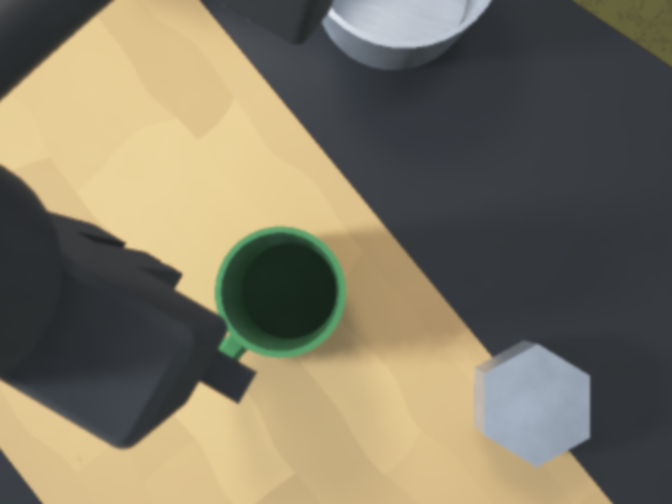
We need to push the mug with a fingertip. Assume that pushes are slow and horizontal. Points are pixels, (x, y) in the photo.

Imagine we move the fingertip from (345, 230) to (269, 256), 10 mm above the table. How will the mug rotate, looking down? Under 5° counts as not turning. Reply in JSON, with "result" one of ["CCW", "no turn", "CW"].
{"result": "CCW"}
